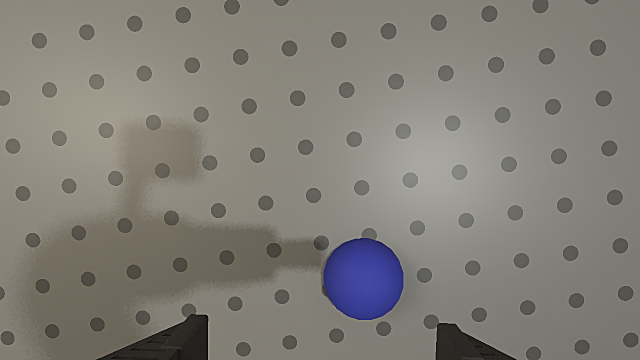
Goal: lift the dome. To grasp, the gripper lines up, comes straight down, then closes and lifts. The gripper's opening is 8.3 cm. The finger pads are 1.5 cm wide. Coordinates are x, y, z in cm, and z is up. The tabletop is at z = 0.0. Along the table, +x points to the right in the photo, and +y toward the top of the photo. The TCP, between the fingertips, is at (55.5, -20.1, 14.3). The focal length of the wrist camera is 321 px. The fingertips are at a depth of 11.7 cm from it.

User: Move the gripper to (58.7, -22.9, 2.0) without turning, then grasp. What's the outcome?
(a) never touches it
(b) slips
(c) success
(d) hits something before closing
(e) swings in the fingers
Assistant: b

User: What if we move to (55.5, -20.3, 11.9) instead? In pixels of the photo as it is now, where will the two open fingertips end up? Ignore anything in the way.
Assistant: (228, 313) and (416, 319)

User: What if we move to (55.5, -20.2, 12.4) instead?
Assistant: (225, 316) and (420, 323)
